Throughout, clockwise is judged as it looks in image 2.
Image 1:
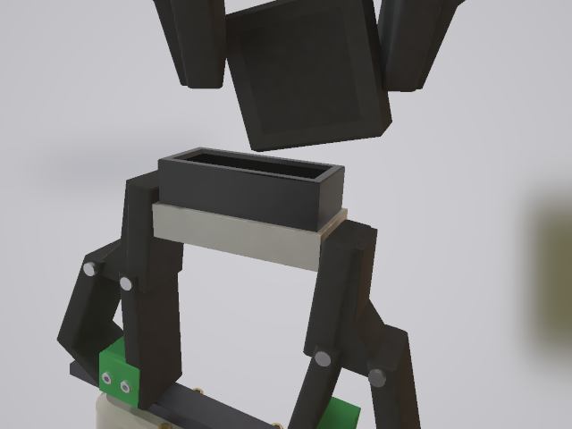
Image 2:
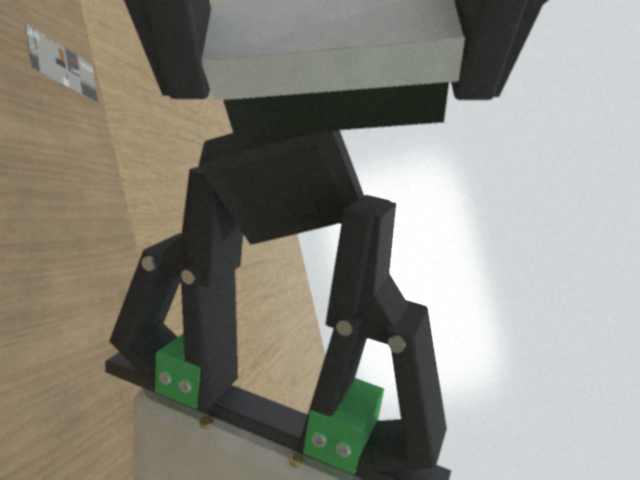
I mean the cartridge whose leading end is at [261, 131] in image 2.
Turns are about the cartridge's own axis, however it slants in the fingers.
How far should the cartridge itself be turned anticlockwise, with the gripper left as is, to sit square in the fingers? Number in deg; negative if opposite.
-24

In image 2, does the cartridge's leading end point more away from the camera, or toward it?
toward
